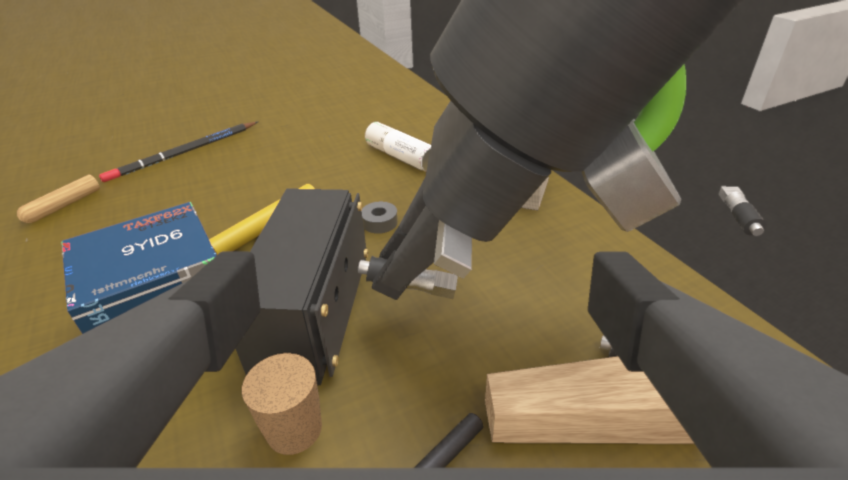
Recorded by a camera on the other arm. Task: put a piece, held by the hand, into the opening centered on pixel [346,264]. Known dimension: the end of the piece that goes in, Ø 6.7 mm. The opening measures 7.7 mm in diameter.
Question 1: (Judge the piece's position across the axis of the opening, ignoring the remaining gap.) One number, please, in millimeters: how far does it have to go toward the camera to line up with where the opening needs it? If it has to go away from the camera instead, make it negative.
-8.5 mm
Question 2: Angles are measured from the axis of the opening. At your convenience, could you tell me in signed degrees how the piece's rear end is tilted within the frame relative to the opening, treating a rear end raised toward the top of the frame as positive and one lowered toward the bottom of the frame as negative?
-10°
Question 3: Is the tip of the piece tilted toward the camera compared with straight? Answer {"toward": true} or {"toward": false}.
{"toward": true}
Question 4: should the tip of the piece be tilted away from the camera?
yes
